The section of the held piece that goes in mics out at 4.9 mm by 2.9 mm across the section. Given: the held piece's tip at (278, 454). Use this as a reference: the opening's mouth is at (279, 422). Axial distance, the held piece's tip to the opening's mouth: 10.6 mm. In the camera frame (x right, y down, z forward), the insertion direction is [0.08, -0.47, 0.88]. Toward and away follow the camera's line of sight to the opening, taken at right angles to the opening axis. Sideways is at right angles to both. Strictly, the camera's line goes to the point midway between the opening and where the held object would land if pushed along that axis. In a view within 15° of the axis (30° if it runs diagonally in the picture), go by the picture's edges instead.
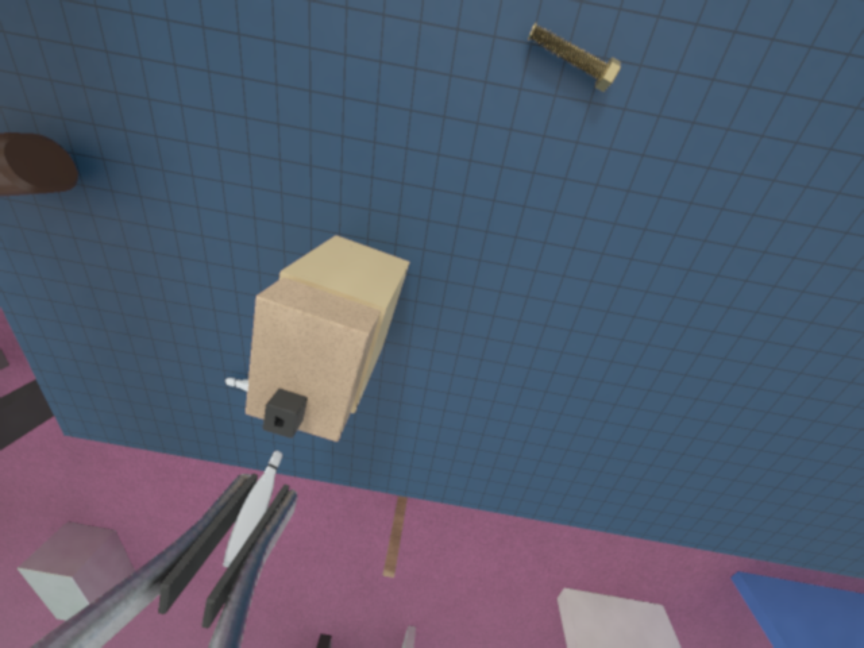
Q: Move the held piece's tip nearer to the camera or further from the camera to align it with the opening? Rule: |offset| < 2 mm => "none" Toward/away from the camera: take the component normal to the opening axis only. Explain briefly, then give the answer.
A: Tip at (278, 454), opening at (279, 422)
Gap along the axis ≈ 10.6 mm
Pushed straight in, it lands at (292, 431)
Its miss has a component of 2.4 px further from the camera
Scale that way ≈ 1.91 px/mm
Offset = 2.4 / 1.91 = 1.3 mm
Answer: none

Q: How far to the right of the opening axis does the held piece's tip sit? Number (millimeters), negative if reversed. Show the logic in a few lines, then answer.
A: Tip at (278, 454), opening at (279, 422)
Gap along the axis ≈ 10.6 mm
Pushed straight in, it lands at (292, 431)
Its miss has a component of 15.9 px to the right
Scale that way ≈ 2.82 px/mm
Offset = 15.9 / 2.82 = 5.6 mm
Answer: 5.6

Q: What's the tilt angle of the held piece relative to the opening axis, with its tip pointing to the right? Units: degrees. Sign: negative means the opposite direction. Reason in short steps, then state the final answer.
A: Tip at (278, 454)
30 mm back along its center line: (237, 549)
If it were straight, that would be at (222, 544)
The difference has a component of 15.4 px to the right
At about 3.91 px/mm, that's 15.4 / 3.91 = 3.9 mm
Its tail end leans asin(3.9 / 30) = 7° that way, so its tip points to the left
Answer: -7
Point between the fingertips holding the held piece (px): (269, 489)
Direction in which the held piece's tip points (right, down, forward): [-0.03, -0.53, 0.84]
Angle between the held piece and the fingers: 15 degrees
